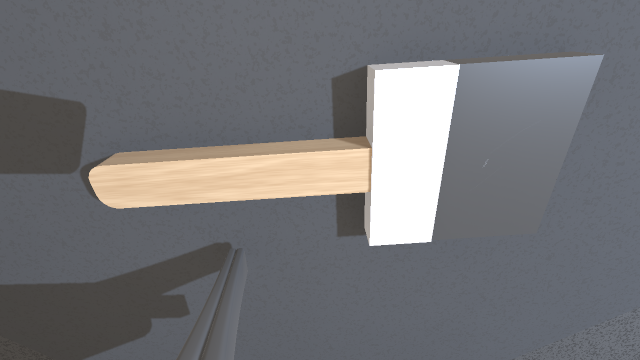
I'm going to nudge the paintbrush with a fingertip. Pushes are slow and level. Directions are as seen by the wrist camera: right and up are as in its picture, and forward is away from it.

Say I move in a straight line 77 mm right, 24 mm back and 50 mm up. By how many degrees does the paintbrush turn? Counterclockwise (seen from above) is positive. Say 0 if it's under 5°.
0

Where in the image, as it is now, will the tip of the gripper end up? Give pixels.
(429, 141)

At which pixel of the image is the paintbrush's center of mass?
(388, 162)

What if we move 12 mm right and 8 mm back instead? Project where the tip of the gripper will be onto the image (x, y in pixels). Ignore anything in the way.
(262, 264)
